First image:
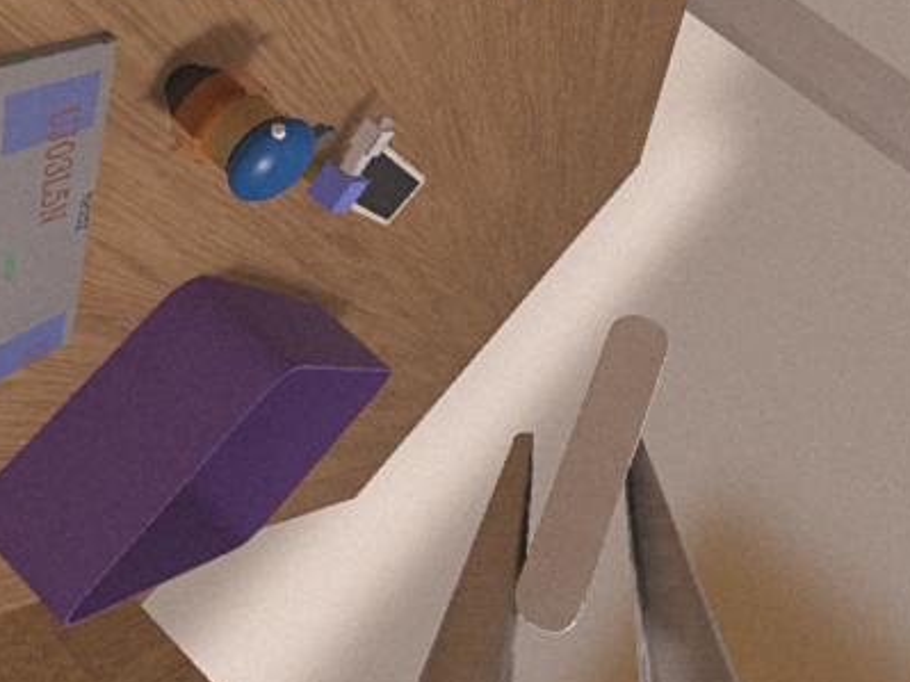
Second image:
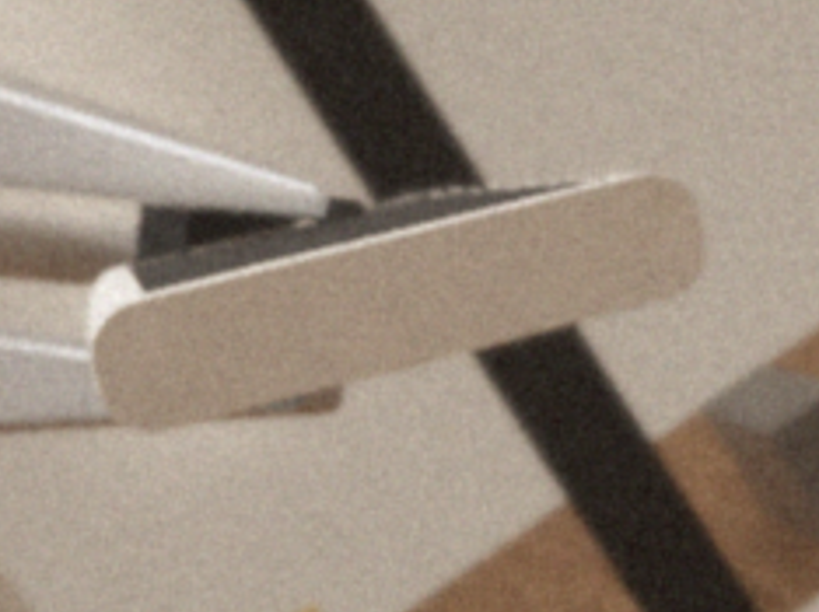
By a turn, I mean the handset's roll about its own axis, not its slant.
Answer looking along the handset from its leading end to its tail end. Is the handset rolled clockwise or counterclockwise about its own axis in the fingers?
counterclockwise

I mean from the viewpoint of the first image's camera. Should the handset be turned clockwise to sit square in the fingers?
no

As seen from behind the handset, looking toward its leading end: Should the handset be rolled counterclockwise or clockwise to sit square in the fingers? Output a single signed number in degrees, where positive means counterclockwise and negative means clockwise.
21
